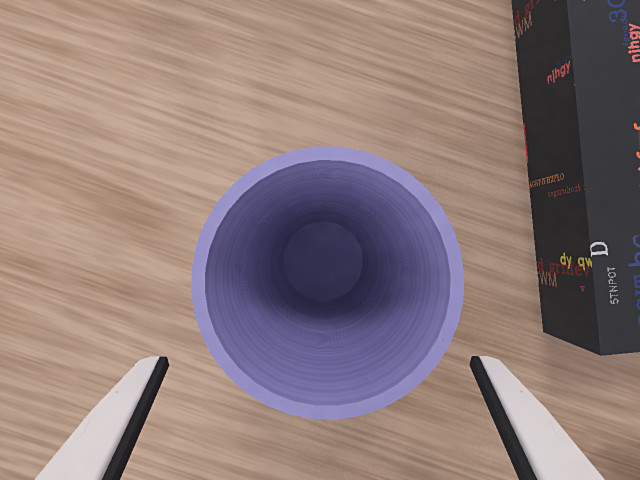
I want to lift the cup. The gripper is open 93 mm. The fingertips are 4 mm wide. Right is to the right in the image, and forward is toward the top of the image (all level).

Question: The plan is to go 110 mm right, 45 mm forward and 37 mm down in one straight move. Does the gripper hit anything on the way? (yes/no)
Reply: yes
